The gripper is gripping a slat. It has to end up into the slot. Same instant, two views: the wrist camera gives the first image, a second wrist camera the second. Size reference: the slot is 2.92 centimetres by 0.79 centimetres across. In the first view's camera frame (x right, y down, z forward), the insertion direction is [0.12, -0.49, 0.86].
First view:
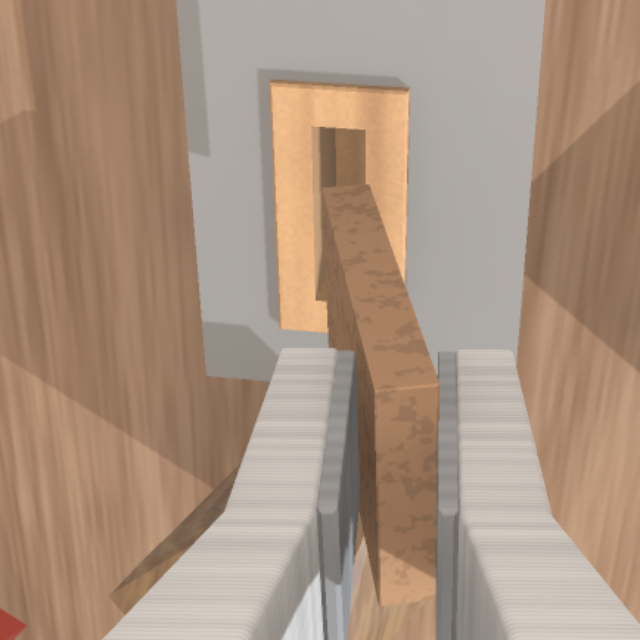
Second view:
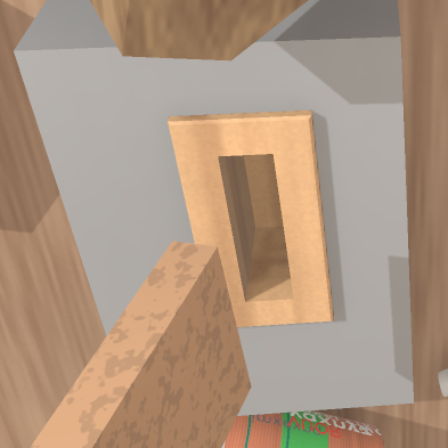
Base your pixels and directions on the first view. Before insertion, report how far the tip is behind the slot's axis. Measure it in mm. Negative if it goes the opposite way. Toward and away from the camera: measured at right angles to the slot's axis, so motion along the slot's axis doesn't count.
-1

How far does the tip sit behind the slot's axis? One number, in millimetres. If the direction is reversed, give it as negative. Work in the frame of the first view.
-1

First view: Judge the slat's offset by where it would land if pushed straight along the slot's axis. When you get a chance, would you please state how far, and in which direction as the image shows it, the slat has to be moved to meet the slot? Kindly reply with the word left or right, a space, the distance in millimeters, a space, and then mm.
left 4 mm

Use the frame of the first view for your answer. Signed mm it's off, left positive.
-4 mm

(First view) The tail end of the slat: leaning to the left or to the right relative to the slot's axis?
right

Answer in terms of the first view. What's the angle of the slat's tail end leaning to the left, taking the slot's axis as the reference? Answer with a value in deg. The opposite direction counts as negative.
-15

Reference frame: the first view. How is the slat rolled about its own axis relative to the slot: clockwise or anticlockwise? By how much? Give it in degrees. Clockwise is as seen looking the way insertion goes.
1° anticlockwise

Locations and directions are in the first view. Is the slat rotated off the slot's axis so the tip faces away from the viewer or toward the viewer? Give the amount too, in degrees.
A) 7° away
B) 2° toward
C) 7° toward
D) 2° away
A

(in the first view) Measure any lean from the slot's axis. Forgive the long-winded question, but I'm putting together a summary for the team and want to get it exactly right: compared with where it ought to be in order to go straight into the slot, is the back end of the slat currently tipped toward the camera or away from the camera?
Toward

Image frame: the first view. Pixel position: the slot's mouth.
(339, 219)

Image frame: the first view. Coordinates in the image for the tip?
(348, 278)

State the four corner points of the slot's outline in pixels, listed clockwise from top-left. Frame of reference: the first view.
(311, 126), (365, 129), (365, 304), (315, 300)

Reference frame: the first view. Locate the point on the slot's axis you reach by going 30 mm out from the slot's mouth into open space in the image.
(298, 322)

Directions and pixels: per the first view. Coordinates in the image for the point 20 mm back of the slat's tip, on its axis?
(368, 355)

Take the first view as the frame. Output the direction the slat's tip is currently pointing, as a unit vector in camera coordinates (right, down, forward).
[-0.17, -0.47, 0.86]

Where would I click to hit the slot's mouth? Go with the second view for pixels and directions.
(258, 232)

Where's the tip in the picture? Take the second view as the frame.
(214, 317)

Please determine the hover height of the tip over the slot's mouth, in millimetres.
18

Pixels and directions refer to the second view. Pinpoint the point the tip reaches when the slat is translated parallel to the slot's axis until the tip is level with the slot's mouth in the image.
(229, 234)

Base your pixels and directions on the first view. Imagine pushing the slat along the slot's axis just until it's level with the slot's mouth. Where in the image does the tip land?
(368, 220)

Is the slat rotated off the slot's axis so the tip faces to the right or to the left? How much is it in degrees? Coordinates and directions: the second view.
16° right

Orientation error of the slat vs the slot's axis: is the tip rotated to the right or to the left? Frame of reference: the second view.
right
